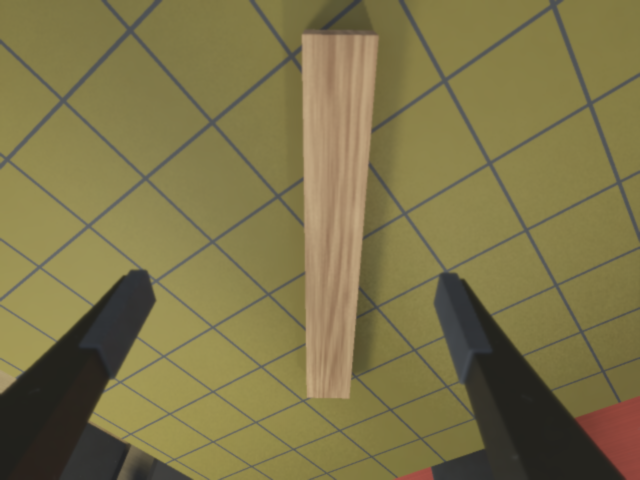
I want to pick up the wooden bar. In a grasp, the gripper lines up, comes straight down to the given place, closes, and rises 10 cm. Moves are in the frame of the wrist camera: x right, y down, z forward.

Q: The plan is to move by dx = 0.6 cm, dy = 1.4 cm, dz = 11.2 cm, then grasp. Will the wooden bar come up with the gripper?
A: Yes

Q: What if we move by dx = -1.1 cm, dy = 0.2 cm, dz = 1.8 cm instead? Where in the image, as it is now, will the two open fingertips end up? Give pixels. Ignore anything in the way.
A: (145, 284) and (394, 287)

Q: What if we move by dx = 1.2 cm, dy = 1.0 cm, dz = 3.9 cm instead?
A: (217, 297) and (437, 300)

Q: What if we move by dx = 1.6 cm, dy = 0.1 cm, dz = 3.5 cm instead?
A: (224, 278) and (449, 280)

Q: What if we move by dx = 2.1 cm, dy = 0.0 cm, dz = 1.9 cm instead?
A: (228, 279) and (476, 282)

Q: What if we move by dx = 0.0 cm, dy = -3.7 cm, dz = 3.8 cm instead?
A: (189, 190) and (410, 192)

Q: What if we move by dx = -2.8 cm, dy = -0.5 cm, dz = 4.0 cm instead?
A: (127, 263) and (345, 265)

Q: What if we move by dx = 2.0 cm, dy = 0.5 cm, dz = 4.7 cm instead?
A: (240, 284) and (450, 286)

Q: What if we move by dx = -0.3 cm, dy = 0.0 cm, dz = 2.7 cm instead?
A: (174, 277) and (410, 280)
